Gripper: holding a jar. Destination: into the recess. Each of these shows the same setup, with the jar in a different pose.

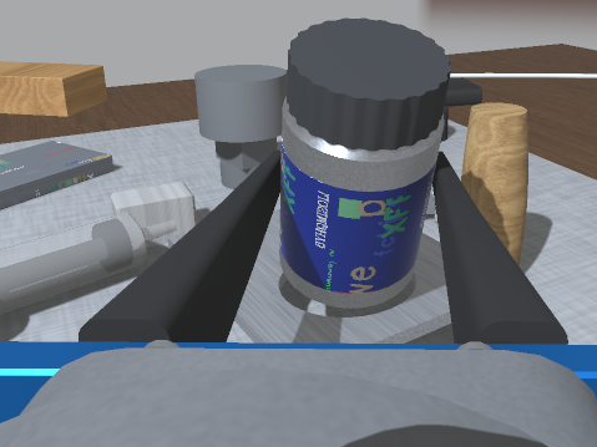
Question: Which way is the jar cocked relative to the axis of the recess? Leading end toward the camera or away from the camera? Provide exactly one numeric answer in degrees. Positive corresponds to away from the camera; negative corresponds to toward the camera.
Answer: 20
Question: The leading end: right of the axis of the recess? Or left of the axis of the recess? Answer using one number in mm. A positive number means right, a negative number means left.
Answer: 0.0
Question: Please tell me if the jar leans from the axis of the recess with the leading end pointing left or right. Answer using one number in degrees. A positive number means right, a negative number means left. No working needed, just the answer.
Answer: -5
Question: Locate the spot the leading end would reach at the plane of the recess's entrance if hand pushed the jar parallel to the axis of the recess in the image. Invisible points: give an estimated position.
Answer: [348, 284]
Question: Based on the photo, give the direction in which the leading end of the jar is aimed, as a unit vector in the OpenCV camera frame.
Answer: [-0.12, 0.79, 0.61]

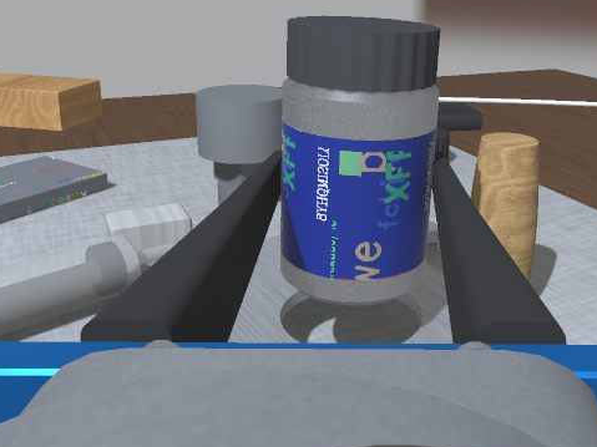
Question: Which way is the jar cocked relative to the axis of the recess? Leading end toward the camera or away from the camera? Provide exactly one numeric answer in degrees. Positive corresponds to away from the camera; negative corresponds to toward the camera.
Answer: 0
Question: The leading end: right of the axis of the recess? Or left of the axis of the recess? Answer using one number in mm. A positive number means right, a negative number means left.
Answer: 0.0
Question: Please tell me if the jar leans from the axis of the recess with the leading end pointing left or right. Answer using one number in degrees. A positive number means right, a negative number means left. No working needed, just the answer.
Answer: -1
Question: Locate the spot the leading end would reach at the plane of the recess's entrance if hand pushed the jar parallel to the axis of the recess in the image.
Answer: [351, 322]
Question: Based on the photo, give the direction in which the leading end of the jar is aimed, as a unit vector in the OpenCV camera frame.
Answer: [-0.06, 0.96, 0.29]

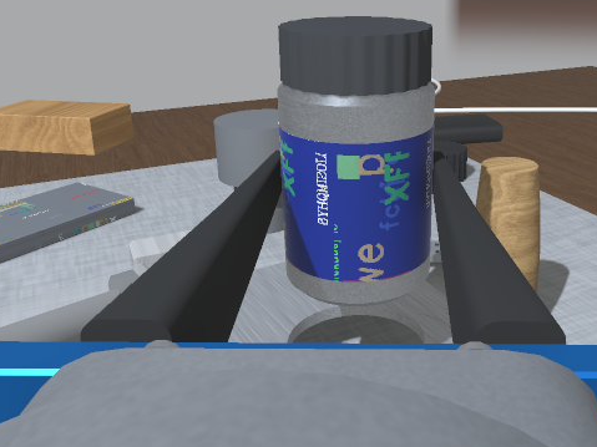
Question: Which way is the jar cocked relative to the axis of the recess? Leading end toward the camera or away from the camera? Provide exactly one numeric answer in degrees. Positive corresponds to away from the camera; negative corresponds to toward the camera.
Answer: 2
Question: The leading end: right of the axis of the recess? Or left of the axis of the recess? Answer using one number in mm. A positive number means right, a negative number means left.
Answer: 0.9
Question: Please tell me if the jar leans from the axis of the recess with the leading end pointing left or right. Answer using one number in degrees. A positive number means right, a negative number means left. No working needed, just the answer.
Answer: -1
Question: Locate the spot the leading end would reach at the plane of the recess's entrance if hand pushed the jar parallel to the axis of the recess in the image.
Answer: [360, 353]
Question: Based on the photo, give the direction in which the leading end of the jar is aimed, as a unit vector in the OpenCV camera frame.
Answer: [-0.01, 0.95, 0.32]
